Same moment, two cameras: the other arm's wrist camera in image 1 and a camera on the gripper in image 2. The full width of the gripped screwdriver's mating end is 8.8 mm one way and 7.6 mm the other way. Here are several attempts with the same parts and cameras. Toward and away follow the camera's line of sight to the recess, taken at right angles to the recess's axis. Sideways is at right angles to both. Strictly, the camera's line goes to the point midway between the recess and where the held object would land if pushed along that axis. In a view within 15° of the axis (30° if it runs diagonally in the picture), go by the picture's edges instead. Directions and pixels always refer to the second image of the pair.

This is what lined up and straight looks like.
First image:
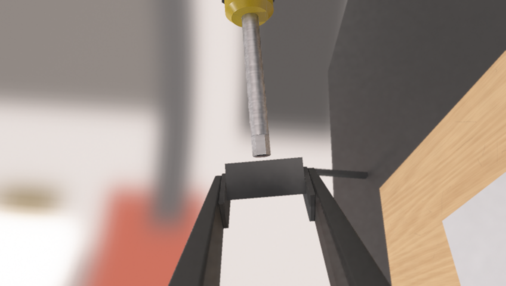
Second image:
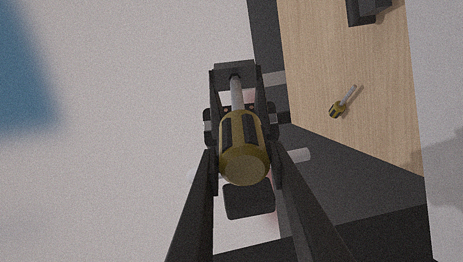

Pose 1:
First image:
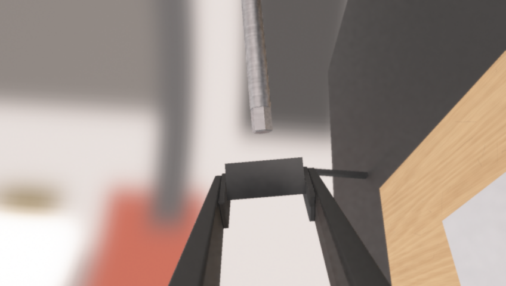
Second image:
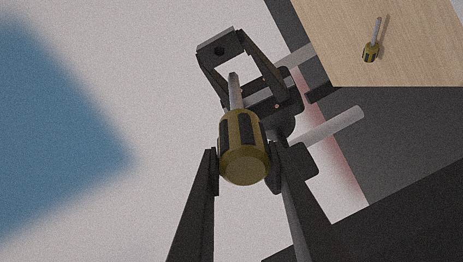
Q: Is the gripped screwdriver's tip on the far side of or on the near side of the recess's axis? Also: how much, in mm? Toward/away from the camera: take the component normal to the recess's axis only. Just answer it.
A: Far side, 17.3 mm

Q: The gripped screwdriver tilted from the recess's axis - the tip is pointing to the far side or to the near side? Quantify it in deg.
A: Near side, 2 deg

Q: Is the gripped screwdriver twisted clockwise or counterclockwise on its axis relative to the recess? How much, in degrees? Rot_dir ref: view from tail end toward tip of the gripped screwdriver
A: Clockwise, 13 deg
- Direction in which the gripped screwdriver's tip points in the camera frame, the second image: [-0.06, -0.57, 0.82]

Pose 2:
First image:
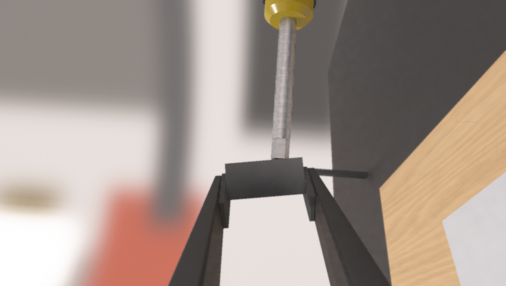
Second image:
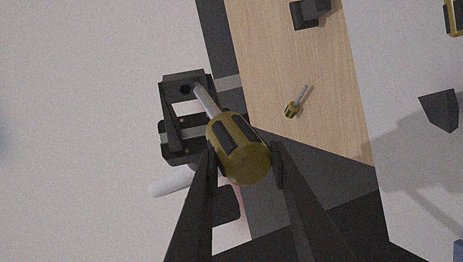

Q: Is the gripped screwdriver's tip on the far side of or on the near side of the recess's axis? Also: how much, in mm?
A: Near side, 2.2 mm

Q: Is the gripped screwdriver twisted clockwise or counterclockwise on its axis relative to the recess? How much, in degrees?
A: Clockwise, 2 deg
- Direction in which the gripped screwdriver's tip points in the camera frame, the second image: [-0.35, -0.49, 0.80]

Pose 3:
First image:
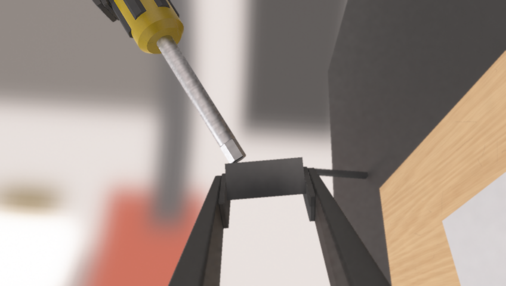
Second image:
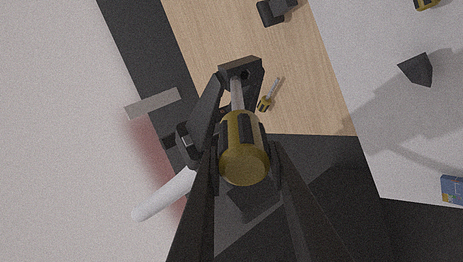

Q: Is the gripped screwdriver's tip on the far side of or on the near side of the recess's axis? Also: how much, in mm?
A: Near side, 8.2 mm

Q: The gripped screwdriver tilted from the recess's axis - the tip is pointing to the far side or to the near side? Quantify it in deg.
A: Far side, 22 deg

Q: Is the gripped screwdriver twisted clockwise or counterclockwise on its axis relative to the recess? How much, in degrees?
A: Counterclockwise, 9 deg
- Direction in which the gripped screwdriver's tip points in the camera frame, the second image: [-0.04, -0.55, 0.84]

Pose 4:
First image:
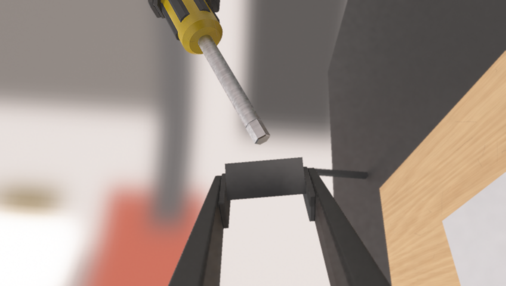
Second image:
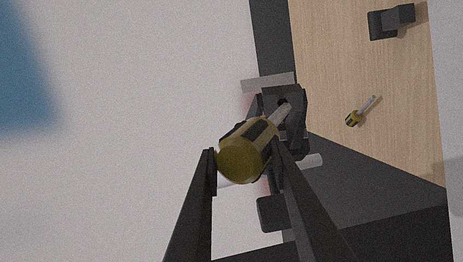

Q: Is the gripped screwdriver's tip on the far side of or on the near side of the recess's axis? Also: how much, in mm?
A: Near side, 1.1 mm

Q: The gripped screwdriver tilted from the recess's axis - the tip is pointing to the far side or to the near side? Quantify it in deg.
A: Far side, 22 deg

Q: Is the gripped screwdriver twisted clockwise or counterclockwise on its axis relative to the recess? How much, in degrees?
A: 0 deg
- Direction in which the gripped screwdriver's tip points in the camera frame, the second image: [0.38, -0.33, 0.87]

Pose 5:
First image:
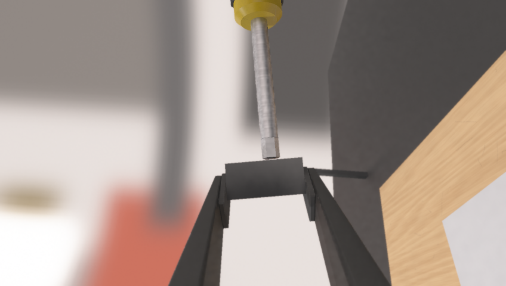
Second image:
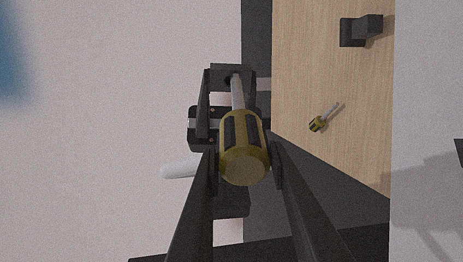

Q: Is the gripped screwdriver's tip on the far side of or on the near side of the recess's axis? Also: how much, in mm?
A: Near side, 3.4 mm

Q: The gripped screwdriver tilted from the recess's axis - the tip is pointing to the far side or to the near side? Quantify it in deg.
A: Near side, 1 deg

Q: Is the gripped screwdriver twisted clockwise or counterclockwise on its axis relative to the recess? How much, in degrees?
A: Counterclockwise, 1 deg
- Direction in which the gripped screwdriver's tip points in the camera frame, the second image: [-0.04, -0.56, 0.83]
